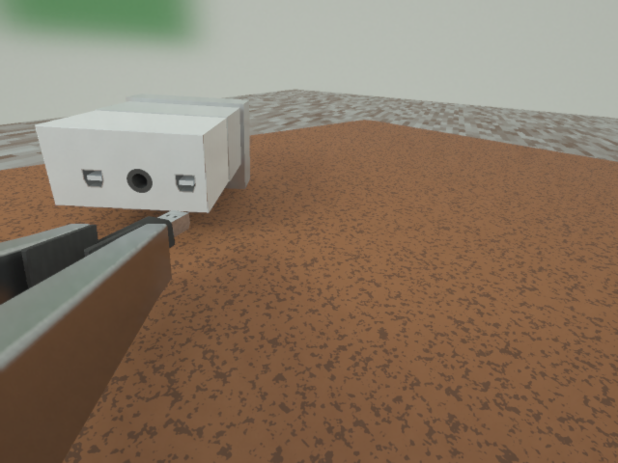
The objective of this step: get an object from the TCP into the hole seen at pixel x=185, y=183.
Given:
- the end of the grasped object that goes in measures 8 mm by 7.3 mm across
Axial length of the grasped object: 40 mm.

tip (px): (182, 219)
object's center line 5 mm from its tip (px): (174, 224)
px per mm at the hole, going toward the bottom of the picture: 2.1
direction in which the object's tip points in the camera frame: [0.37, -0.38, 0.85]
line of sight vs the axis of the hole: 26°
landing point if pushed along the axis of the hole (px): (197, 200)
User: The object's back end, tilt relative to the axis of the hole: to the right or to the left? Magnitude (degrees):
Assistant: 21° left
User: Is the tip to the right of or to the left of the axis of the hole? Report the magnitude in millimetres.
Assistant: 4 mm right
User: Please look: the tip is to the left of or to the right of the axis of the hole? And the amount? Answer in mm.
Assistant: 4 mm right
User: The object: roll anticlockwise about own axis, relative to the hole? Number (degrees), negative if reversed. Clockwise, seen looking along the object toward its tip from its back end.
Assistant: 3
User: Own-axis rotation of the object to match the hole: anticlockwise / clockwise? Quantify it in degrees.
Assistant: 3° clockwise
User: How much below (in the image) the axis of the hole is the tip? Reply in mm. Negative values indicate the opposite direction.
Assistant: 8
